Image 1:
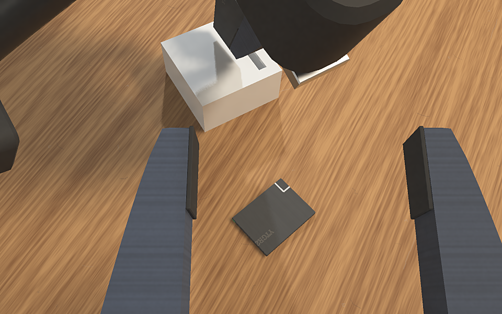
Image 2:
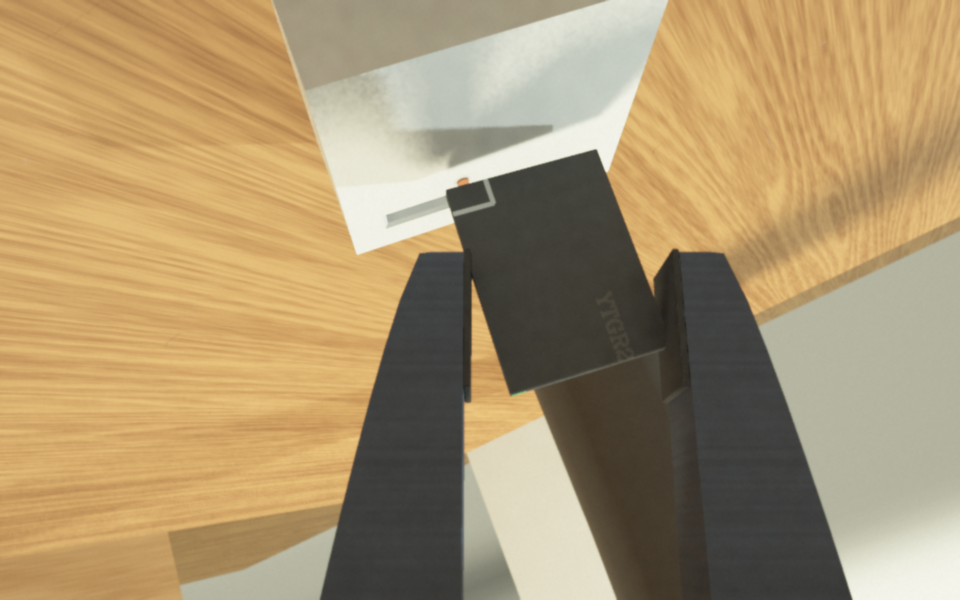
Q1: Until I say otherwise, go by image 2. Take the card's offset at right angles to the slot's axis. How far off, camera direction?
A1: 7 mm too close to the camera.

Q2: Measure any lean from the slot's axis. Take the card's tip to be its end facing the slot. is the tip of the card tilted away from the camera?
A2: no

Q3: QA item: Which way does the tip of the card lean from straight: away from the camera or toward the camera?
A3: The tip leans 4° toward the camera.

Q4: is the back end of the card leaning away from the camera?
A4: yes

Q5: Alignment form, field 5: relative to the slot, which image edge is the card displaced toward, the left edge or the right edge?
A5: Right edge

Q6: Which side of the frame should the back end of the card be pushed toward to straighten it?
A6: Right

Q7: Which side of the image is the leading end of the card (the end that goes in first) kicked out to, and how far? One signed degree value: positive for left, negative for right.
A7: -4°
